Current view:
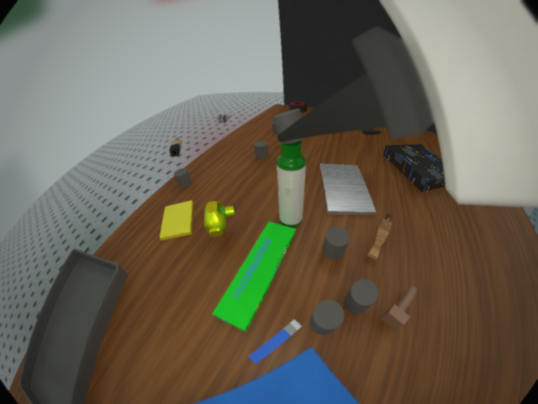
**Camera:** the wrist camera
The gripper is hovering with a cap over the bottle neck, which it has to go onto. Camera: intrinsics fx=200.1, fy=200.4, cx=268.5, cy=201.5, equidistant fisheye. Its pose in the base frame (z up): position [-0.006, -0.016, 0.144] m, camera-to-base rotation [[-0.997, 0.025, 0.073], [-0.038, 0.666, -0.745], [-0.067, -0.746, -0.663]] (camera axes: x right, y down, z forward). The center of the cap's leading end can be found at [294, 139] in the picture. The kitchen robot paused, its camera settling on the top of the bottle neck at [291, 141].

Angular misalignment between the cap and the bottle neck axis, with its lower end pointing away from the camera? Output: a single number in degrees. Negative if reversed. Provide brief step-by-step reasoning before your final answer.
If it were straight, the cap would be seen about 66° from end-on
It's seen about 77° from end-on
Its top leans 77 - 66 = 11° further from the camera, so its lower end points nearer to the camera
Answer: -11
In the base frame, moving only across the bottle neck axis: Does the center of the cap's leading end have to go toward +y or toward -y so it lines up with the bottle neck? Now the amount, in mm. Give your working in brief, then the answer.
Move to the right ≈ -2.7 mm, along [-1.00, 0.06, 0.00]
Move further from the camera ≈ 3.3 mm, along [-0.06, -1.00, 0.00]
y: -2.7 × 0.06 + 3.3 × -1.0 = -3.5 mm
Answer: -y, 3.5 mm
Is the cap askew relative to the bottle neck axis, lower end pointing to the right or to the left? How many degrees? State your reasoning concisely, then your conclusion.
Lower end at [294, 139]
10 mm back along its center line: [290, 125]
If it were straight, that would be at [294, 126]
The difference has a component of 4.2 px to the left
At about 1.44 px/mm, that's 4.2 / 1.44 = 2.9 mm
Its top leans asin(2.9 / 10) = 17° that way, so its lower end points to the right
Answer: right, 17°
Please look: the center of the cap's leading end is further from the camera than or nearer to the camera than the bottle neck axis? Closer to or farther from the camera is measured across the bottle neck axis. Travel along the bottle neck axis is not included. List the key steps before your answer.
Lower end at [294, 139], bottle neck at [291, 141]
Gap along the axis ≈ 3.6 mm
Pushed straight on, it lands at [294, 143]
Its miss has a component of 1.9 px nearer to the camera
Scale that way ≈ 0.57 px/mm
Offset = 1.9 / 0.57 = 3.3 mm
Answer: nearer
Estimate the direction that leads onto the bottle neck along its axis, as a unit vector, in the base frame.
[0.00, 0.00, -1.00]
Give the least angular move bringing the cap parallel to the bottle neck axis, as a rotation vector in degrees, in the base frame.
[-11, -17, 0]
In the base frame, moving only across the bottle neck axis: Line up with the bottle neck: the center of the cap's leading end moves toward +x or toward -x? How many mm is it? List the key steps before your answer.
Move to the right ≈ -2.7 mm, along [-1.00, 0.06, 0.00]
Move further from the camera ≈ 3.3 mm, along [-0.06, -1.00, 0.00]
x: -2.7 × -1.0 + 3.3 × -0.06 = 2.5 mm
Answer: +x, 2.5 mm
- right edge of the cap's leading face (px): [307, 135]
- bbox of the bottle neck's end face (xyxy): [280, 137, 301, 146]
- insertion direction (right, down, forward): [0.07, 0.75, 0.66]
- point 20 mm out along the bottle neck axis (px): [290, 115]
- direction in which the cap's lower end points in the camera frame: [0.34, 0.82, 0.46]
